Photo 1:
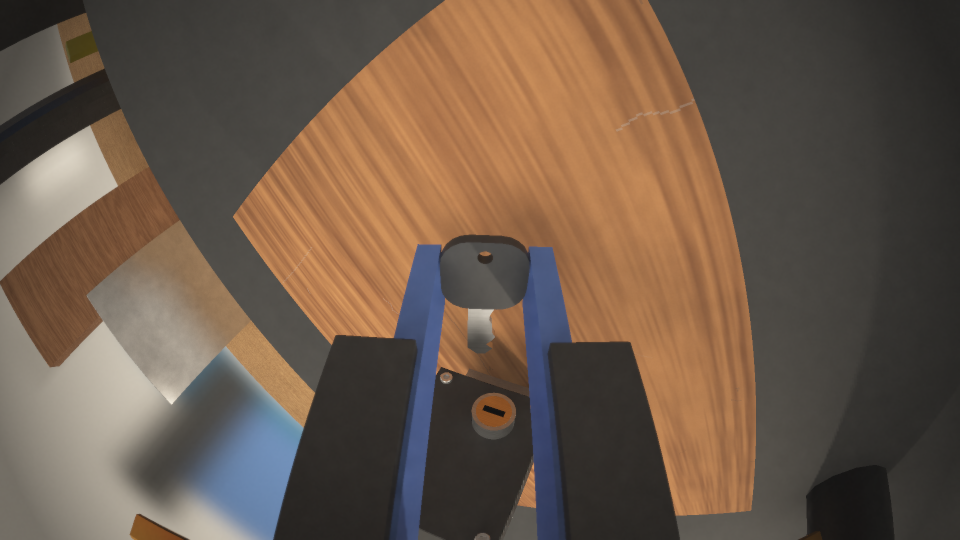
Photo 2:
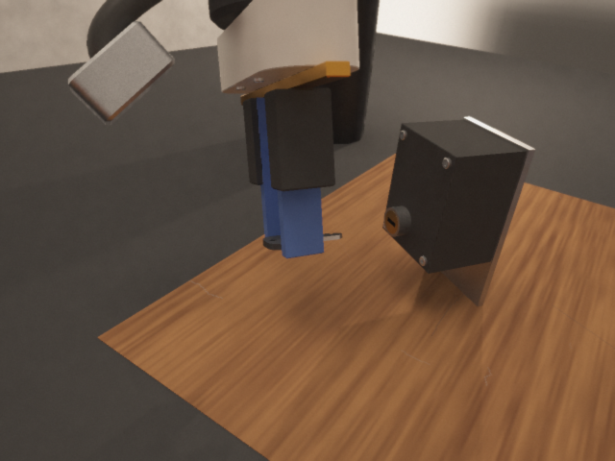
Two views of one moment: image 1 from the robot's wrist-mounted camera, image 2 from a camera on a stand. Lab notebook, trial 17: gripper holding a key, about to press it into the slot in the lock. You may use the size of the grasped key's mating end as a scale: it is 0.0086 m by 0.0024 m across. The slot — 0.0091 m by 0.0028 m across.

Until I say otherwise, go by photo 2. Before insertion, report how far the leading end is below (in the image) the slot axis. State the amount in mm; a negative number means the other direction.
3
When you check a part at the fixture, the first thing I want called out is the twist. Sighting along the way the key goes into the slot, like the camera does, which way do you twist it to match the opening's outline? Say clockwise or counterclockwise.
clockwise
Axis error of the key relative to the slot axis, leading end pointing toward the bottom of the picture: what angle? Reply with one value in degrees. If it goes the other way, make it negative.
1
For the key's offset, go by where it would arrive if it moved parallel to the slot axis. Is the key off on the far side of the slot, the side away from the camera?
No
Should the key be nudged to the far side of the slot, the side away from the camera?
Yes
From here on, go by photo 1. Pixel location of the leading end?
(480, 350)
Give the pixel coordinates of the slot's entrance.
(493, 411)
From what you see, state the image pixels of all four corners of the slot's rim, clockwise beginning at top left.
(484, 404), (505, 411), (503, 417), (482, 410)
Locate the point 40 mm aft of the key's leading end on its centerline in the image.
(485, 255)
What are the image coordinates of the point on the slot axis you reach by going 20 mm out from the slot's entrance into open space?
(496, 384)
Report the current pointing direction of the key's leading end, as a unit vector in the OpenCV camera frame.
[-0.03, 0.76, 0.64]
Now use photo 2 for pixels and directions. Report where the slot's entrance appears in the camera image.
(391, 222)
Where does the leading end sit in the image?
(341, 235)
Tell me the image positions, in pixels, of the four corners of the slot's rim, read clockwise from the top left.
(388, 216), (395, 223), (394, 227), (387, 220)
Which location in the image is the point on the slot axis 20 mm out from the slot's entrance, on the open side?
(362, 226)
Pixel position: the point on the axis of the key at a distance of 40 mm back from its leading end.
(274, 243)
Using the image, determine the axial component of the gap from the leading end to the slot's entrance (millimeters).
37 mm
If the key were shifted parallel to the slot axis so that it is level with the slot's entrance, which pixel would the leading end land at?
(396, 227)
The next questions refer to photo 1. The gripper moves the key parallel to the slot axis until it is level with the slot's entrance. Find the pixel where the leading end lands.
(479, 406)
